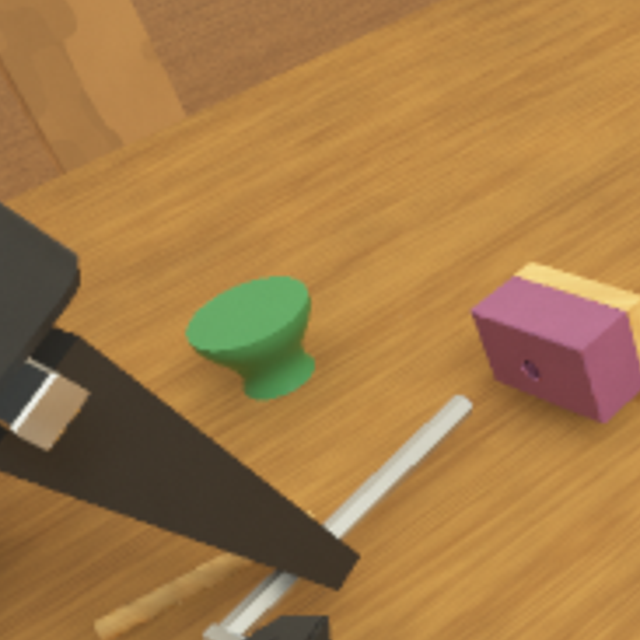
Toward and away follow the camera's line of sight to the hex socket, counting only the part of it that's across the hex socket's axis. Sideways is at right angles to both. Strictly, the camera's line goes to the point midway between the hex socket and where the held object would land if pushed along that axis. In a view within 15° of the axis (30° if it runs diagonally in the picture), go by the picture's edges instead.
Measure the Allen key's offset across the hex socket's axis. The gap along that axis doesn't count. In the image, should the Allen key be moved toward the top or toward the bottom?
Bottom
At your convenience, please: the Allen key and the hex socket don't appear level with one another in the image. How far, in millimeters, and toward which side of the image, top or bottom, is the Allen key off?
Toward the top, 4 mm
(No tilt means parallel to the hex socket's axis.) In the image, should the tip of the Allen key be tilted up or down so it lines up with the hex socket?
down
